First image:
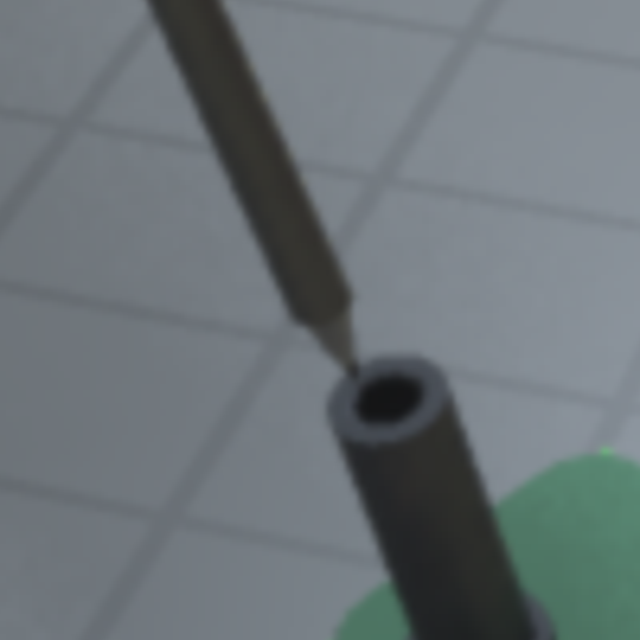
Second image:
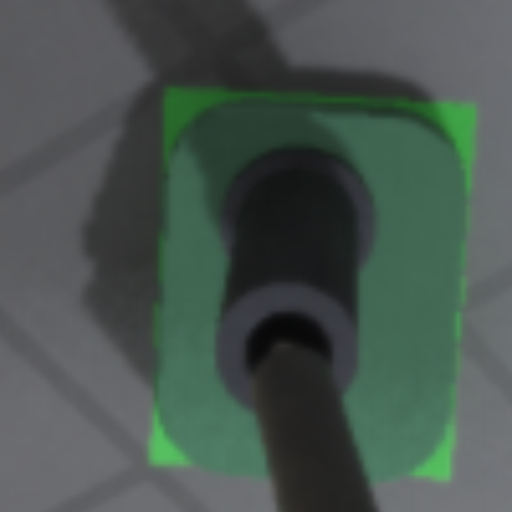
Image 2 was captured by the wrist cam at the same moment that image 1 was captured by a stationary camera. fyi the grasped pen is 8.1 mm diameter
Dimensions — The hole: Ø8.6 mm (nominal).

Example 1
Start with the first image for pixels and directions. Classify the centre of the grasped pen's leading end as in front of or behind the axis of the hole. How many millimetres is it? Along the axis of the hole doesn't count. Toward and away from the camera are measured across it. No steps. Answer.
In front, 1.7 mm
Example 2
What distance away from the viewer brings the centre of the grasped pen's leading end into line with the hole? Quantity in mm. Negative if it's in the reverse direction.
1.7
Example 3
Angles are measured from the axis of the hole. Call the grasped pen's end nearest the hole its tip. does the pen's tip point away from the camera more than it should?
no
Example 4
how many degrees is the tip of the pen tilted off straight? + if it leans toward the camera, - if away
+7°
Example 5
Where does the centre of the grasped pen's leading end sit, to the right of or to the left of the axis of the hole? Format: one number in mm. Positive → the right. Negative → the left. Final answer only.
-2.7
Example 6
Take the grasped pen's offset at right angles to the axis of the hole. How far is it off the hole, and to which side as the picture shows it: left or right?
2.7 mm to the left
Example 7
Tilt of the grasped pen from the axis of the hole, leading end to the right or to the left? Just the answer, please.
Right
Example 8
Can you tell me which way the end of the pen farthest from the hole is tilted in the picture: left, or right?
Left
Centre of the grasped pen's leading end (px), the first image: (355,379)
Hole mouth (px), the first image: (387,398)
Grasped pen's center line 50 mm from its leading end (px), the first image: (207,51)
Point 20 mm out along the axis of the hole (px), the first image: (342,279)
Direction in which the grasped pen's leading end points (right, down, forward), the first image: [0.41, 0.78, 0.47]
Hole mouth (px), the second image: (286,352)
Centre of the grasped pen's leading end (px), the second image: (281,343)
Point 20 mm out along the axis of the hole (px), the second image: (279,427)
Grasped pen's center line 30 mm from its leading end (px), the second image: (314,463)
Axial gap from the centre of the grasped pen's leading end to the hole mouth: 6.0 mm
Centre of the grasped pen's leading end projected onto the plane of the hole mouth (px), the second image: (283,323)
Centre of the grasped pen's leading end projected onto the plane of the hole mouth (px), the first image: (368,414)
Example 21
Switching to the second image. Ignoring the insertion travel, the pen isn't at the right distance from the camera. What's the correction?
Move it farther from the camera.
